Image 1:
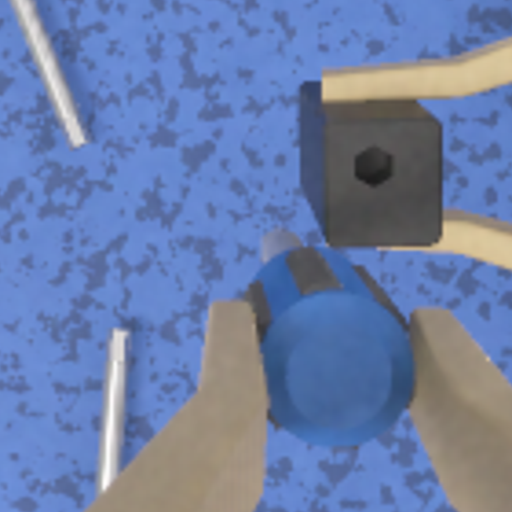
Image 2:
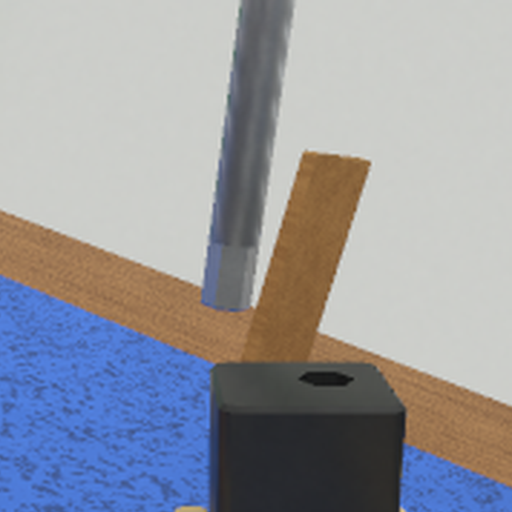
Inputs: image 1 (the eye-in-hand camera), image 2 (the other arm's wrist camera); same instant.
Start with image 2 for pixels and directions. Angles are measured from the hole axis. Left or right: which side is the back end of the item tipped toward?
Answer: Right

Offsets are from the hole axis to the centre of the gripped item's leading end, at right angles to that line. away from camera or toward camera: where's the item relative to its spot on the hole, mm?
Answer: away from camera, 17 mm

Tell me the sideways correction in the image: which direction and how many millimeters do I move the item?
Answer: Right, 15 mm

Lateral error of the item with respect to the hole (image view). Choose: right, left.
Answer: Left

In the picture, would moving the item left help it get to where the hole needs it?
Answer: No
